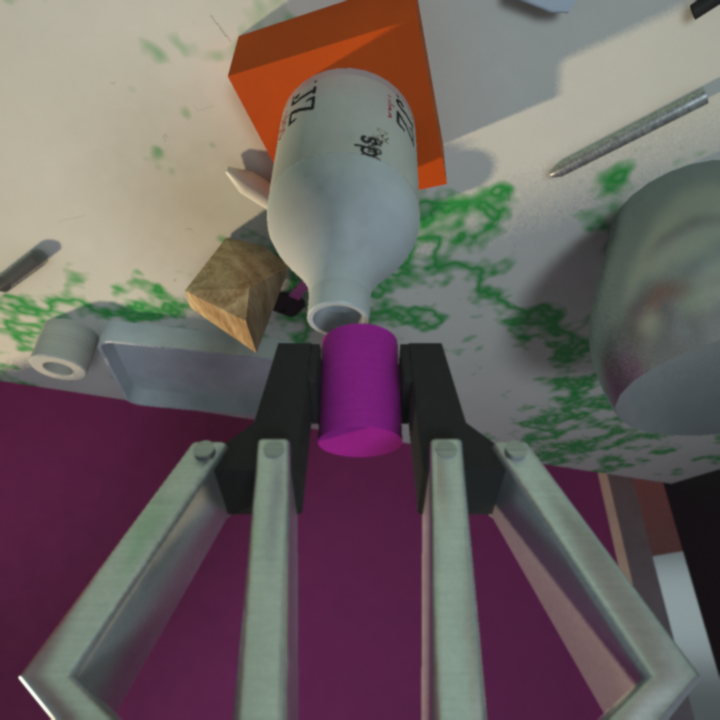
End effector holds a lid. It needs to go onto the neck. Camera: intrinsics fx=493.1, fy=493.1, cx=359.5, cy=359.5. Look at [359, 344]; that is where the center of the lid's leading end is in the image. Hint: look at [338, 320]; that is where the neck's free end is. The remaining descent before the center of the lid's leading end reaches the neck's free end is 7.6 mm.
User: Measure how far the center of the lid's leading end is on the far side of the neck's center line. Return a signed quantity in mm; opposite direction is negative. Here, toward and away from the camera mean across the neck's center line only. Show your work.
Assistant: Leading end at [359, 344], neck at [338, 320]
Gap along the axis ≈ 7.6 mm
Pushed straight on, it lands at [360, 323]
Its miss has a component of 1.6 px further from the camera
Scale that way ≈ 1.85 px/mm
Offset = 1.6 / 1.85 = 0.9 mm
Final answer: 0.9
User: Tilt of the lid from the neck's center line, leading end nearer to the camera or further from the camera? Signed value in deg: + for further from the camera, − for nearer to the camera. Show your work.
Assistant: If it were straight, the lid would be seen about 58° from end-on
It's seen about 58° from end-on
Its rear end leans 58 - 58 = 0°
Final answer: 0
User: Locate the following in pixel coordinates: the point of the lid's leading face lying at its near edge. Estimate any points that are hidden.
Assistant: [361, 322]
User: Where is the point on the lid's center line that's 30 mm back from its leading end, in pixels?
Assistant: [360, 438]
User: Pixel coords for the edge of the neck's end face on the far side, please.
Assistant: [338, 337]
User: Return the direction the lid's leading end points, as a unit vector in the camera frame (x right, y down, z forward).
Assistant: [0.00, -0.87, 0.50]
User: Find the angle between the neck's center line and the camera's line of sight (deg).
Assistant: 56°
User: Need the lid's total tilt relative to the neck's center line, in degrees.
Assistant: 1°
